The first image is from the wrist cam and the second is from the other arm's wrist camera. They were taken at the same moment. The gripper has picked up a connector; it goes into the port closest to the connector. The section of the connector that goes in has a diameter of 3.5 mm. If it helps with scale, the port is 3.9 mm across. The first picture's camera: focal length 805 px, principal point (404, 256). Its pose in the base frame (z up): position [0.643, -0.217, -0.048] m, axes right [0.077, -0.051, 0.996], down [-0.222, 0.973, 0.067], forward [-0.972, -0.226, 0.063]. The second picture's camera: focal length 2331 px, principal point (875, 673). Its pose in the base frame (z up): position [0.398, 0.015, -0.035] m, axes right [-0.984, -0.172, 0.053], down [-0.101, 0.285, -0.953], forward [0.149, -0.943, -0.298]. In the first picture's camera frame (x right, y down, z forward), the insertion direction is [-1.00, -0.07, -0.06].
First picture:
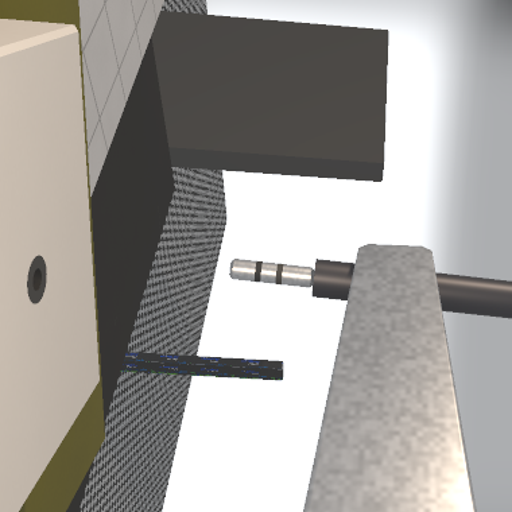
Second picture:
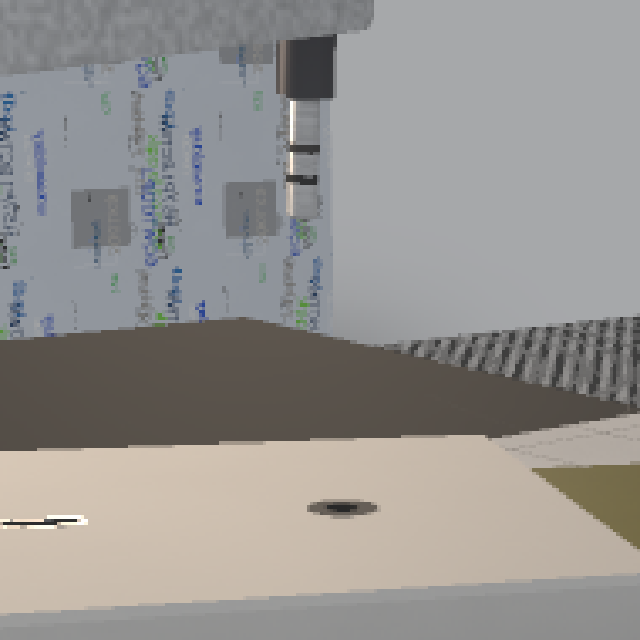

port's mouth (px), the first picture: (37, 279)
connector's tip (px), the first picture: (230, 268)
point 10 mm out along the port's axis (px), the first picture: (96, 283)
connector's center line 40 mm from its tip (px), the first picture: (463, 294)
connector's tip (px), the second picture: (301, 218)
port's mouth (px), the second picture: (342, 508)
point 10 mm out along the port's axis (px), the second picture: (341, 425)
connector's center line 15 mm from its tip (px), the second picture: (305, 86)
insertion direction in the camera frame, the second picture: [-0.05, 0.95, 0.30]
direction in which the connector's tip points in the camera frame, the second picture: [-0.11, 0.93, 0.34]
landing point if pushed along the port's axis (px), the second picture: (307, 498)
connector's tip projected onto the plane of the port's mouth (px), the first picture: (27, 255)

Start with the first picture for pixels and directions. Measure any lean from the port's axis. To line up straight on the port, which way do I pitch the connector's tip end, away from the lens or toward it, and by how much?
Away from the lens, 3°

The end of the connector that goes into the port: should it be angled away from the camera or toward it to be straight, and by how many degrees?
Away from the camera, 3°

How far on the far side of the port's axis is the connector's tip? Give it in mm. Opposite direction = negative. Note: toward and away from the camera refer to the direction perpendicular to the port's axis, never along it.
-5

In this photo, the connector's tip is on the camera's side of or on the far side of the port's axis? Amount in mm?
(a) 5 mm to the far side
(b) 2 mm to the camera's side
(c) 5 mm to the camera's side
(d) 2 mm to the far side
c

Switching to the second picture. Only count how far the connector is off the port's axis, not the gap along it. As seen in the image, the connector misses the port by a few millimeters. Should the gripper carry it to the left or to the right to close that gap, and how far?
To the right, 4 mm
